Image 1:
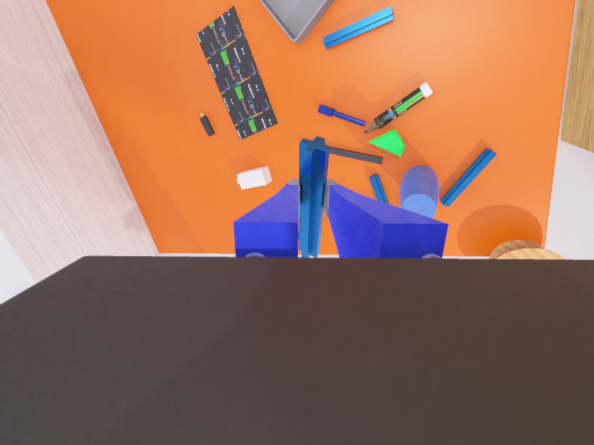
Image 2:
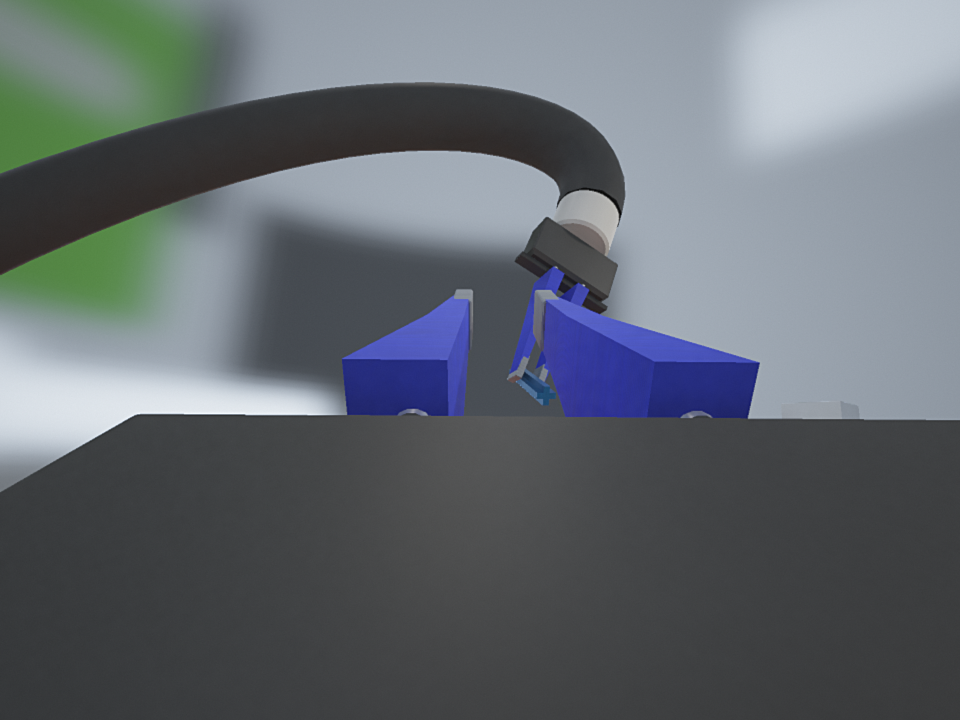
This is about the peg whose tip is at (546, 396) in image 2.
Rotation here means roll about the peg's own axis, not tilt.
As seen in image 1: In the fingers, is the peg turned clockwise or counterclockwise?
clockwise

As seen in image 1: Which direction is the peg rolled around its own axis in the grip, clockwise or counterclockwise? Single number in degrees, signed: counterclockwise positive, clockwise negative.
-29
